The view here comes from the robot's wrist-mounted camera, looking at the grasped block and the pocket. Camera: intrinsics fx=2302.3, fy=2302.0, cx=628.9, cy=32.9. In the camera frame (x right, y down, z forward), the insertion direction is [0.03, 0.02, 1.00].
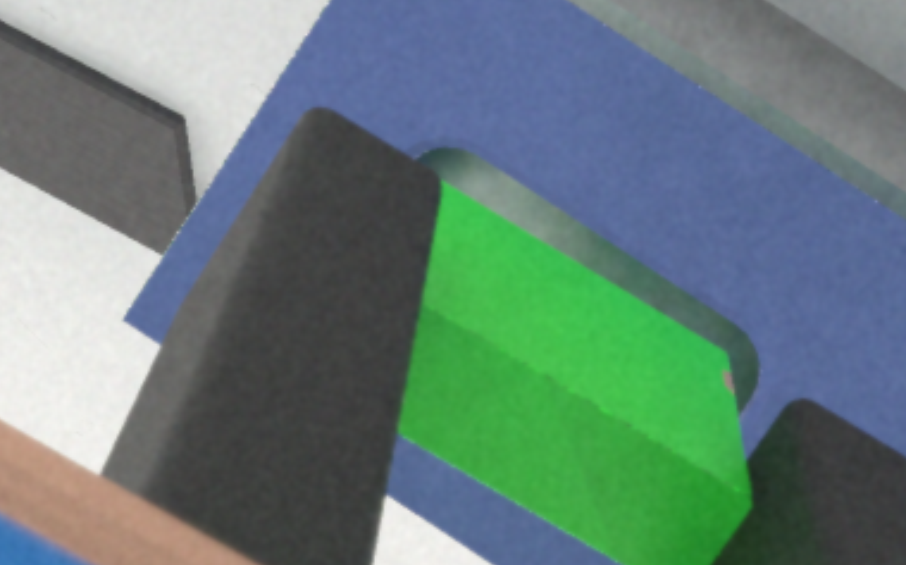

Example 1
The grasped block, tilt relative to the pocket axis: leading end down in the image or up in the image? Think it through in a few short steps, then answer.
Leading end at [549, 308]
20 mm back along its center line: [545, 437]
If it were straight, that would be at [525, 345]
The difference has a component of 93.3 px down in the image
At about 18.23 px/mm, that's 93.3 / 18.23 = 5.1 mm
Its back end leans asin(5.1 / 20) = 15° that way, so its leading end points up in the image
Final answer: up
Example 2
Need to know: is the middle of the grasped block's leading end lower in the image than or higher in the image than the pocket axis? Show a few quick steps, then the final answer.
Leading end at [549, 308], pocket at [550, 325]
Gap along the axis ≈ 18.8 mm
Pushed straight in, it lands at [566, 282]
Its miss has a component of 43.3 px up in the image
Scale that way ≈ 13.97 px/mm
Offset = 43.3 / 13.97 = 3.1 mm
Final answer: higher
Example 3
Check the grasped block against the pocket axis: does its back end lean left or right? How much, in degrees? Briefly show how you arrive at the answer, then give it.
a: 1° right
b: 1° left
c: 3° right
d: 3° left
Leading end at [549, 308]
20 mm back along its center line: [545, 437]
If it were straight, that would be at [525, 345]
The difference has a component of 18.9 px right
At about 18.15 px/mm, that's 18.9 / 18.15 = 1.0 mm
Its back end leans asin(1.0 / 20) = 3° that way, so its leading end points left
Final answer: c
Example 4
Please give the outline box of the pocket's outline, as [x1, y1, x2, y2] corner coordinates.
[317, 124, 784, 528]
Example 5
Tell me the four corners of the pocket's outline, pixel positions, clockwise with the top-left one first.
[428, 124], [784, 357], [673, 528], [317, 294]
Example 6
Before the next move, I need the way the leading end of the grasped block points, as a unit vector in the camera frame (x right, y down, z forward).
[-0.02, -0.24, 0.97]
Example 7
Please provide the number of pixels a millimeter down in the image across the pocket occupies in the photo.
14.0
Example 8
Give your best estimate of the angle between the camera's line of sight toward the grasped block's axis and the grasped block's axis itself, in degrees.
21°
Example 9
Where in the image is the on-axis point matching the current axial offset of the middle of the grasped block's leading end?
[531, 357]
